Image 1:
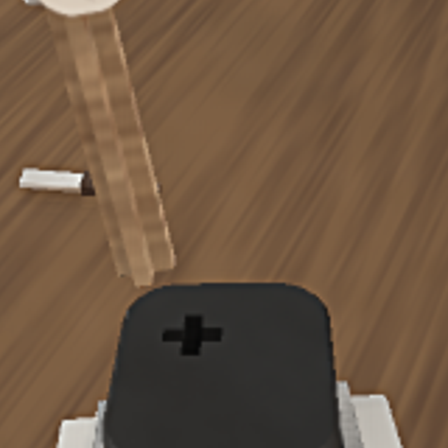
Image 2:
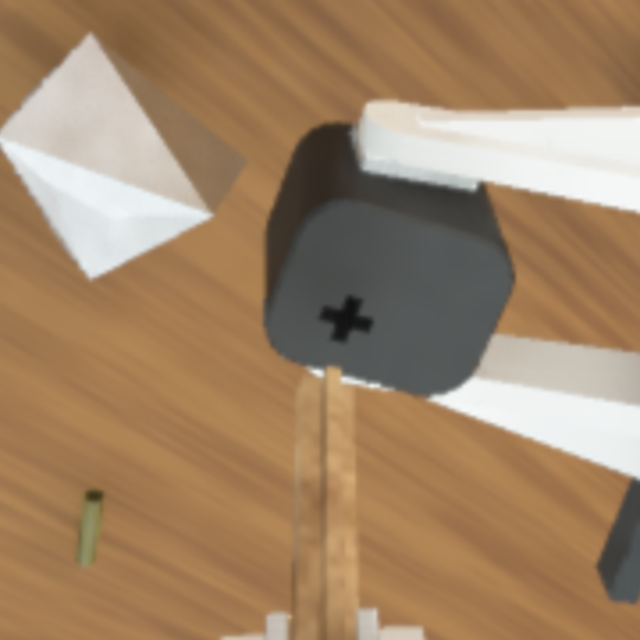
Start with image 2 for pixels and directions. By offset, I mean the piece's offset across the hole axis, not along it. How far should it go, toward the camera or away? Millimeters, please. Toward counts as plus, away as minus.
+4.3 mm

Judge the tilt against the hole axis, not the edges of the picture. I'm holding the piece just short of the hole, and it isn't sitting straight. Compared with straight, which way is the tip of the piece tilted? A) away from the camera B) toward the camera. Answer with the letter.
B

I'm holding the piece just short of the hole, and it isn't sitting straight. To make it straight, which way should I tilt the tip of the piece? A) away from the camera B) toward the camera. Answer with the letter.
A

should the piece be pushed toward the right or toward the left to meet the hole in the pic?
toward the right

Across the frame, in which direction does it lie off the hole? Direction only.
left

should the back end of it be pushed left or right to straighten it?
right

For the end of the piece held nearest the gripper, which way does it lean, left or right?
left

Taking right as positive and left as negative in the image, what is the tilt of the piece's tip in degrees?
3°
